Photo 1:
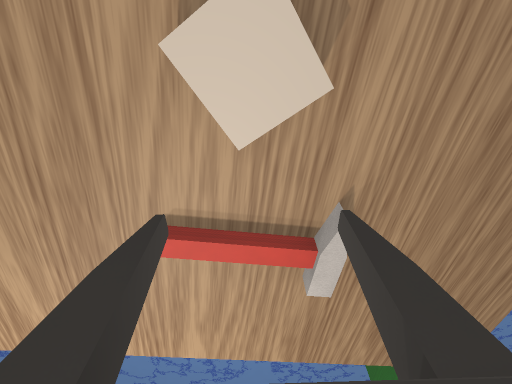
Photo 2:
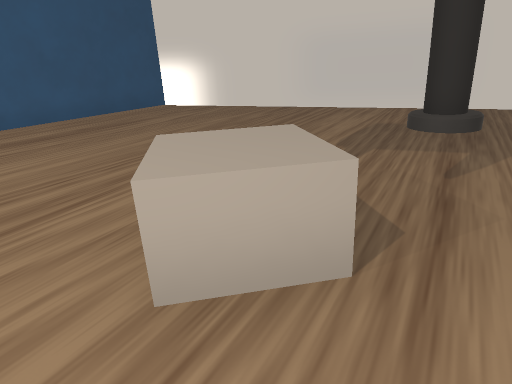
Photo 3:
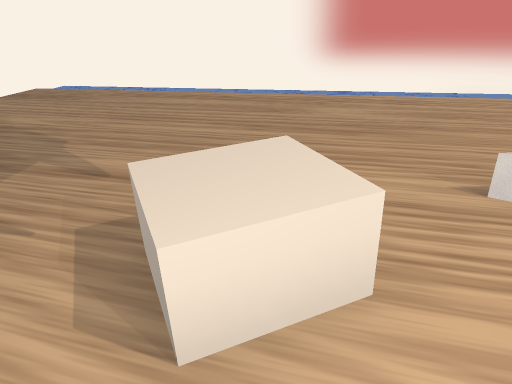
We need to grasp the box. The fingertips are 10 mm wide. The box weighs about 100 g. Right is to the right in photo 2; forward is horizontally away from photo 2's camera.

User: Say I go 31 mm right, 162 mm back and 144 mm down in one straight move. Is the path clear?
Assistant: Yes.
